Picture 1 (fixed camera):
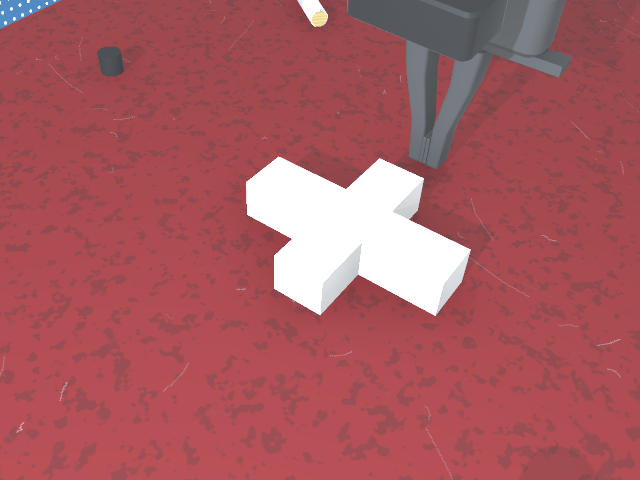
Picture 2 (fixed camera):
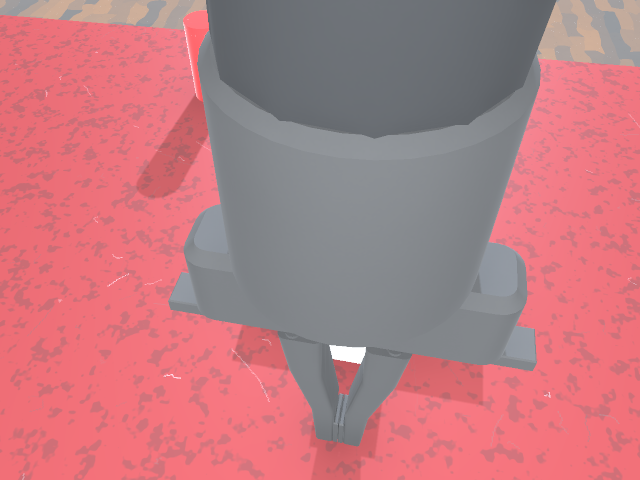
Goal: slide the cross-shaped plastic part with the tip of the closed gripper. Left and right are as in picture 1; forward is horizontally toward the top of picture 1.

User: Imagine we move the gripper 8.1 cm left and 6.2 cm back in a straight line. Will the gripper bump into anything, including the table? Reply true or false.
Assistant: true
